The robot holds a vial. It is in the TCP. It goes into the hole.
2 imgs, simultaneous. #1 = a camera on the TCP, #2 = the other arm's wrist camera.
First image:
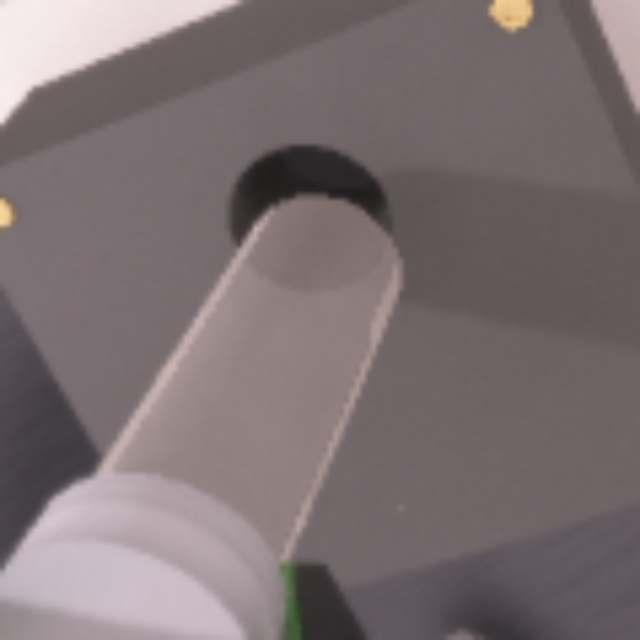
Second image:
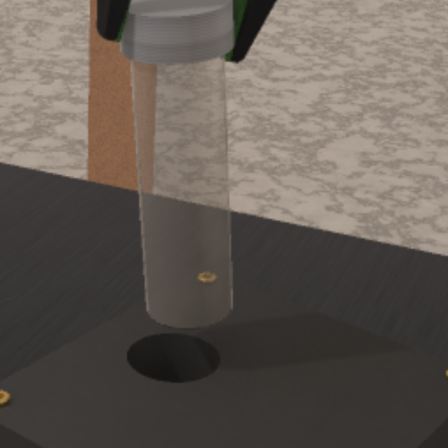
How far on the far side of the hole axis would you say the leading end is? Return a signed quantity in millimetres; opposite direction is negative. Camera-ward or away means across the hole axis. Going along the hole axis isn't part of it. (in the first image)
-0.9
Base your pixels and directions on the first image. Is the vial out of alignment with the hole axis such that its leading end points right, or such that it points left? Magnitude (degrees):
right, 5°
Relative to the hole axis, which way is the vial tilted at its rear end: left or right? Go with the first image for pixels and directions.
left
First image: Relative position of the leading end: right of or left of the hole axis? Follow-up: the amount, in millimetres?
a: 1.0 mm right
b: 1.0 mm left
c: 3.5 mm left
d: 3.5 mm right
d
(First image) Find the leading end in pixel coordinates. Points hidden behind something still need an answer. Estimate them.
[324, 264]
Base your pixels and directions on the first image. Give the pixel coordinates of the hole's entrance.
[309, 220]
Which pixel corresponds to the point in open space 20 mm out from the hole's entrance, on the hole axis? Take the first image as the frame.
[284, 295]
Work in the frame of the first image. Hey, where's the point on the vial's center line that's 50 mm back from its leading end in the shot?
[202, 498]
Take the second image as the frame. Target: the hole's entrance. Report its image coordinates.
[173, 356]
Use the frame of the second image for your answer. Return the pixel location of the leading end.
[189, 308]
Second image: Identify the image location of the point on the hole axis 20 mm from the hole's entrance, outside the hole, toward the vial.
[177, 279]
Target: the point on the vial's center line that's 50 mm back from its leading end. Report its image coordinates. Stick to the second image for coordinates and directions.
[179, 104]
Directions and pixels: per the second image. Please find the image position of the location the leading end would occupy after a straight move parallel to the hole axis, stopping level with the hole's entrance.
[187, 353]
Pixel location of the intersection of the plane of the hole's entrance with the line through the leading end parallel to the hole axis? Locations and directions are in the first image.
[336, 222]
